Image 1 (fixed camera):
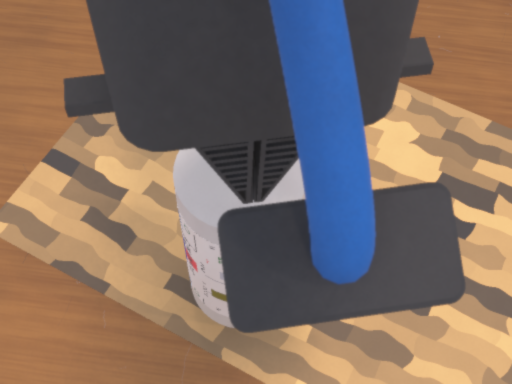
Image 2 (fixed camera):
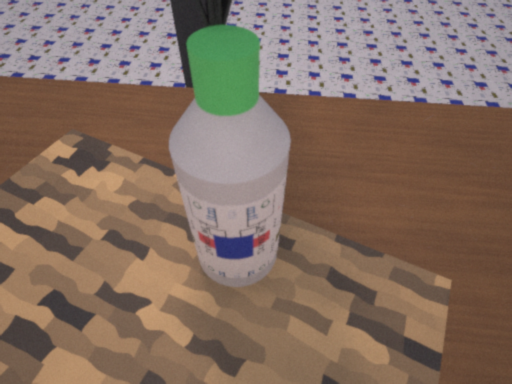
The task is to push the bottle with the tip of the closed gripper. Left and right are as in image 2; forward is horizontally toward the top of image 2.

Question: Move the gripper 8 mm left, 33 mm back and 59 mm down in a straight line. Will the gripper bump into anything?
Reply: Yes.
